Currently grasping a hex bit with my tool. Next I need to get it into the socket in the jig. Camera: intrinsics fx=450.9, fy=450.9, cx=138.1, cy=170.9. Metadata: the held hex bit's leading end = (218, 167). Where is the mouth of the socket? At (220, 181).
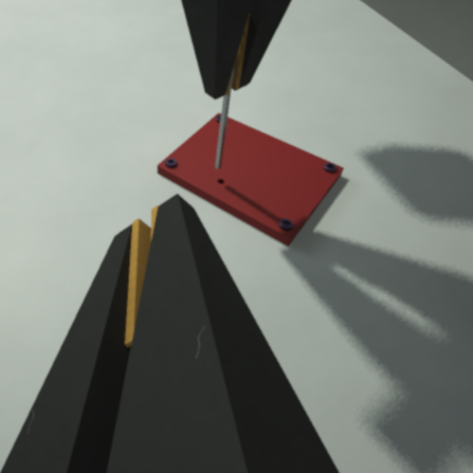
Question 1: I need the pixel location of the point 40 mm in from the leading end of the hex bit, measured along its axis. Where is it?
(225, 103)

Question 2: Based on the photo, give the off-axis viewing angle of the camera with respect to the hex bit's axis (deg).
46°

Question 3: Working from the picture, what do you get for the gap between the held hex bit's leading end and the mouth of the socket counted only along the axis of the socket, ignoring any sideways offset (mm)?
9.6 mm

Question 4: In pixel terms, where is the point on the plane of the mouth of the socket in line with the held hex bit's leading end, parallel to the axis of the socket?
(216, 180)

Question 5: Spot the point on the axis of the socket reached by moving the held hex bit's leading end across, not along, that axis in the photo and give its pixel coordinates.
(222, 168)

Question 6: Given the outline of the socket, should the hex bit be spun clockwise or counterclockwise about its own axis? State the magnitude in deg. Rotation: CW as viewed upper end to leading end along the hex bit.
Can't tell exactly from this view: somewhere between 12° clockwise and 41° counterclockwise. I'd look again from closer, or from another side.

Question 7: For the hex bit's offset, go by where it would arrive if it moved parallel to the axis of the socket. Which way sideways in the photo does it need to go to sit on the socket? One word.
right

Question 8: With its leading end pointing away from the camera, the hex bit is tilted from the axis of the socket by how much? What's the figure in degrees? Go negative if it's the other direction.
1
